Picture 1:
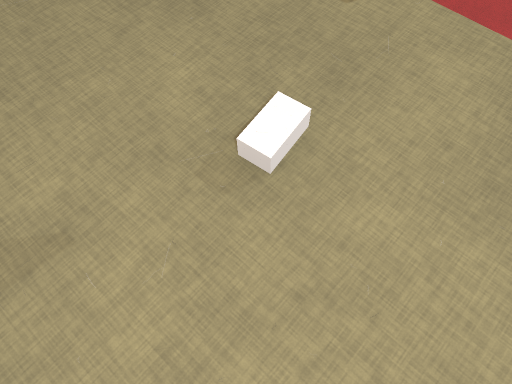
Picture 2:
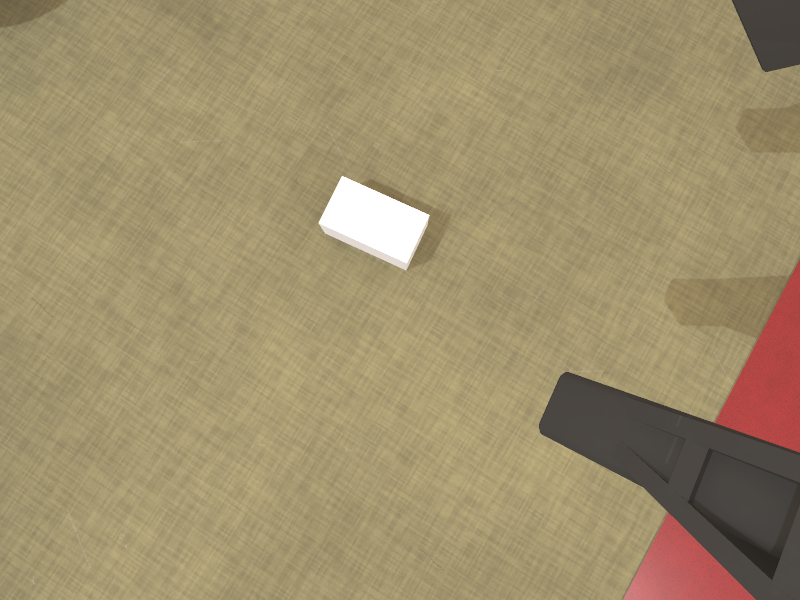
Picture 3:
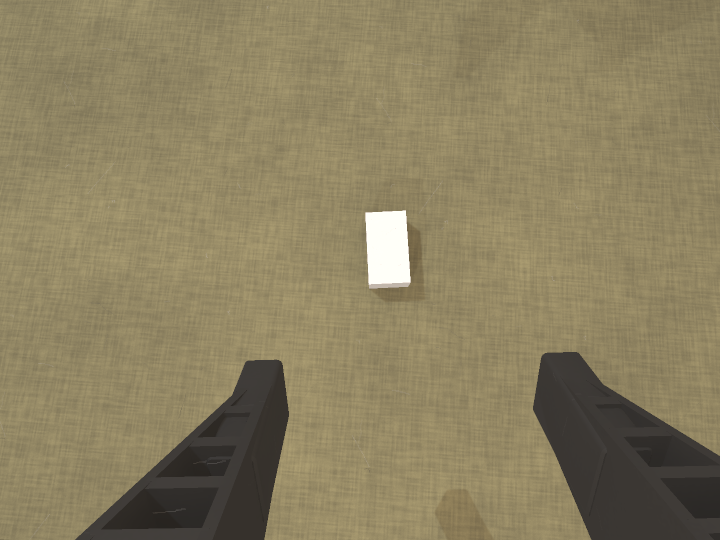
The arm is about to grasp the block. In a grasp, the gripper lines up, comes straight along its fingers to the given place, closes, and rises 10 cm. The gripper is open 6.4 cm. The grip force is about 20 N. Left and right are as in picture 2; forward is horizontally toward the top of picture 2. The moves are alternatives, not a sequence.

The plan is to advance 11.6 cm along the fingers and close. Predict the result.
It's held firmly, and lifts cleanly.

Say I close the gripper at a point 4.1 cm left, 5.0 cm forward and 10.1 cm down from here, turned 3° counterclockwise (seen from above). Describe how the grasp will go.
A finger hits the block on the way in.

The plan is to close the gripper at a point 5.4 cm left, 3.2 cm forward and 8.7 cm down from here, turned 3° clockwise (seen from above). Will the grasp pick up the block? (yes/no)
no

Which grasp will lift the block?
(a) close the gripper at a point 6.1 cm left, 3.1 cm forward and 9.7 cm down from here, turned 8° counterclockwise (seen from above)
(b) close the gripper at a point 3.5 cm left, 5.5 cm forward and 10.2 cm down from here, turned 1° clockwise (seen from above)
(a)
